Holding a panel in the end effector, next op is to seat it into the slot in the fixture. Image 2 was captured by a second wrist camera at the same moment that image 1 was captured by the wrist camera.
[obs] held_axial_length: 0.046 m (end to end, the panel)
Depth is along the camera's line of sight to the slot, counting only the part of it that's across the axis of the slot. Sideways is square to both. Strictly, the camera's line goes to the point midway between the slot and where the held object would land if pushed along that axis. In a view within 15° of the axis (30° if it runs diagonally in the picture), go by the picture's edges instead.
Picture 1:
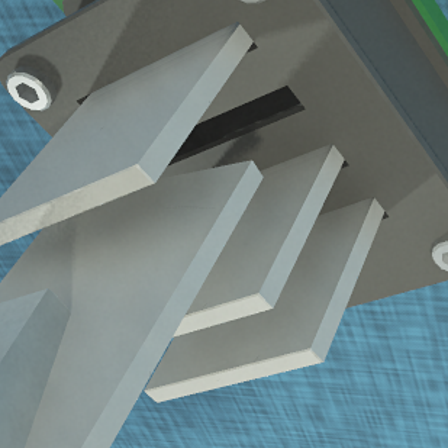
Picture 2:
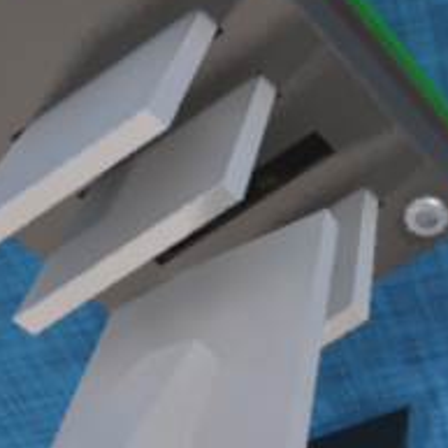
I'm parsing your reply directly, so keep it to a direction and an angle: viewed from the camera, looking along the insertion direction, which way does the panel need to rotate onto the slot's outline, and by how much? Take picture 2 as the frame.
counterclockwise 9°
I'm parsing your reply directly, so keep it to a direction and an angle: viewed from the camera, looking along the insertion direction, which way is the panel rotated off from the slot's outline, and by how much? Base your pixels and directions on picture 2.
clockwise 9°
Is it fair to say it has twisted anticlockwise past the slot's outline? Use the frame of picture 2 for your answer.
No
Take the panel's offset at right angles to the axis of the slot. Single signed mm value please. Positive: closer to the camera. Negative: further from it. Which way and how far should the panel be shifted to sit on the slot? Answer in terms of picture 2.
0.9
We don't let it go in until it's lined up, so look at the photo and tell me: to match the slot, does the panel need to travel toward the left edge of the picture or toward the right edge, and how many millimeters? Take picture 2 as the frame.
Toward the left edge, 1.3 mm
